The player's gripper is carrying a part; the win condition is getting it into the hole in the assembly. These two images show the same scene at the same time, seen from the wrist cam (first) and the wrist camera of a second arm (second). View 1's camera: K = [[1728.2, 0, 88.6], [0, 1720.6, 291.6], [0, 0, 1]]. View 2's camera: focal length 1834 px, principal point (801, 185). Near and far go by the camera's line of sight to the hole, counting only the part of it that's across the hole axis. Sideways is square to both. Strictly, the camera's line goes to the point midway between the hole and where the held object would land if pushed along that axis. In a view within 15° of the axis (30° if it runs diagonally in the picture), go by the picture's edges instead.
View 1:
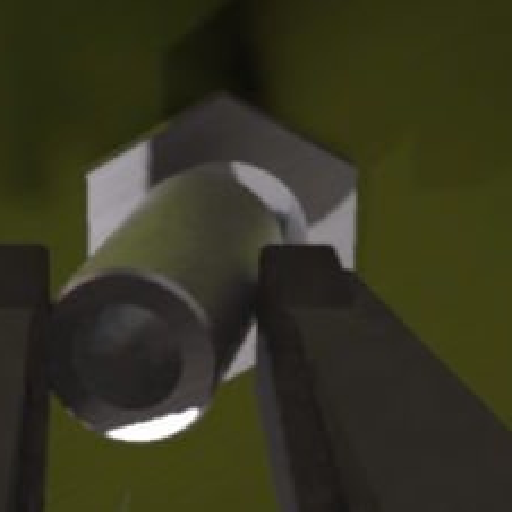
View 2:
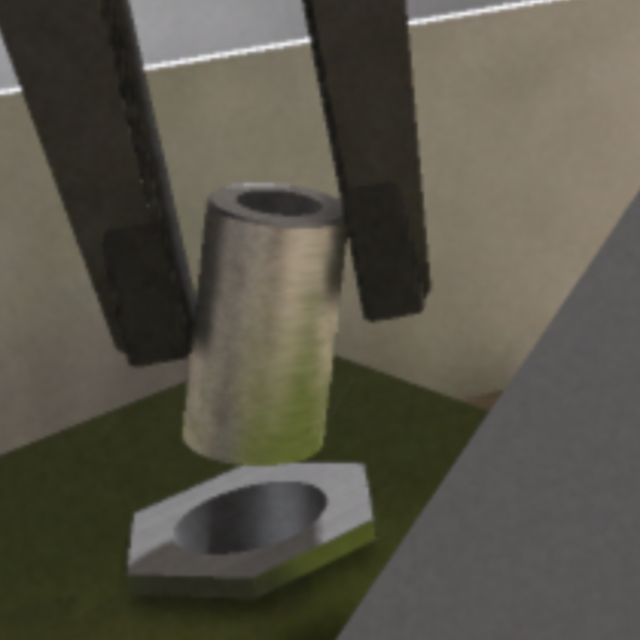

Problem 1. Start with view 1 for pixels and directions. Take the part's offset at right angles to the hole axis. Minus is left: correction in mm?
1.5 mm
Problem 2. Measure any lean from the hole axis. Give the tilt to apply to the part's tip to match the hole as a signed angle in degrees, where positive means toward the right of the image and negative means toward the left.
-16°
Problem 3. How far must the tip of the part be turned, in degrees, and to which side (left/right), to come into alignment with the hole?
16 degrees, left
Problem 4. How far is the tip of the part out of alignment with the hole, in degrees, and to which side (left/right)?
16 degrees, right
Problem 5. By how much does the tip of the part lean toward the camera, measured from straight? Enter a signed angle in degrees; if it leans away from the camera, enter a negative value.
-4°
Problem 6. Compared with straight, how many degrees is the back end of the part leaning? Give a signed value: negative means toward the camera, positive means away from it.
-4°
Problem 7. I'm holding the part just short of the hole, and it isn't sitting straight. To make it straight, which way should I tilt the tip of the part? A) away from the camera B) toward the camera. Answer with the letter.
B
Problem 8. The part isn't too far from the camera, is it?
No, it isn't.
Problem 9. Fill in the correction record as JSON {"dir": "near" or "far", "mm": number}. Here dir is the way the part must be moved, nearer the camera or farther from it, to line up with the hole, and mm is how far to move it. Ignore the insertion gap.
{"dir": "far", "mm": 3.5}
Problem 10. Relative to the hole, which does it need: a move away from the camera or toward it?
away
